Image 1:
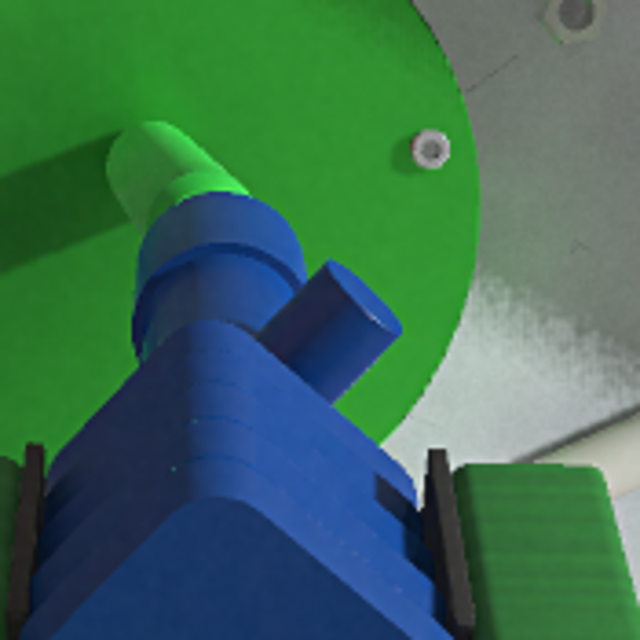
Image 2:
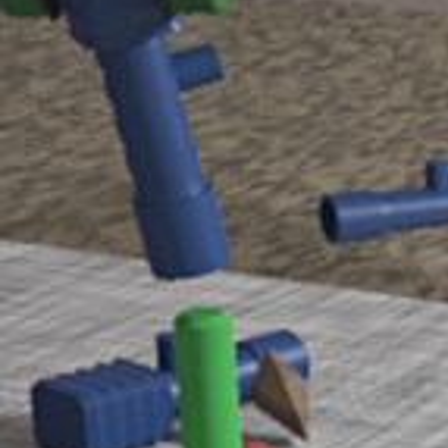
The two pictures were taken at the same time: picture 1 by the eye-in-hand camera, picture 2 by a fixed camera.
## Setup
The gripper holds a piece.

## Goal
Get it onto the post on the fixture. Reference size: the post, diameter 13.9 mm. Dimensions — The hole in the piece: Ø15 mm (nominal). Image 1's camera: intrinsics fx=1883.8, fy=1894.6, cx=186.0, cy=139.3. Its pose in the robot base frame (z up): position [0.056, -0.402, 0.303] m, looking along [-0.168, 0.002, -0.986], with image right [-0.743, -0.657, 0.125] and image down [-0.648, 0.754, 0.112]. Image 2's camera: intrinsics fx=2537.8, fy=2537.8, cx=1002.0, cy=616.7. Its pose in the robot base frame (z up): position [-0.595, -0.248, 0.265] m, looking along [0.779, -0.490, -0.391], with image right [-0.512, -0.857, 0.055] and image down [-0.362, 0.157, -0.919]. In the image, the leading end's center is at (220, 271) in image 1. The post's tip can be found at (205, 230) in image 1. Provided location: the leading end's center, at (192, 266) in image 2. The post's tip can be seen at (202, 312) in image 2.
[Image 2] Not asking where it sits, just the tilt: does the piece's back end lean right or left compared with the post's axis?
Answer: Left
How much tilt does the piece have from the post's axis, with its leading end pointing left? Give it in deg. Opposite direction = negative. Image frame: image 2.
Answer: -11
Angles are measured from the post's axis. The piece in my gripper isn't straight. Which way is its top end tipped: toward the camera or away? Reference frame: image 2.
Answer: Toward the camera.
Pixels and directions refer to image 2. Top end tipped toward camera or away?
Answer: toward
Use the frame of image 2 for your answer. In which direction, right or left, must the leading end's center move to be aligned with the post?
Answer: Right
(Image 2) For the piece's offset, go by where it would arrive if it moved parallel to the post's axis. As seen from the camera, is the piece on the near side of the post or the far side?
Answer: near
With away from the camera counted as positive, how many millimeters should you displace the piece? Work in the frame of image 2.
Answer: 2 mm
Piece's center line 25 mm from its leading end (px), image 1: (224, 352)
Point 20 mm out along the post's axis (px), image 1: (230, 260)
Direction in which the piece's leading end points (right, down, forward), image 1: [0.00, -0.26, 0.97]
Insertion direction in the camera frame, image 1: [-0.12, -0.11, 0.99]
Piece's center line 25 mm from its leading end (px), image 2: (164, 166)
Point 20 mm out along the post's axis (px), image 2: (196, 231)
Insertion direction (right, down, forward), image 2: [-0.05, 0.92, 0.39]
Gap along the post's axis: 12 mm
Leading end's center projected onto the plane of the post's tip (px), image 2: (195, 314)
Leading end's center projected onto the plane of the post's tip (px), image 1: (206, 253)
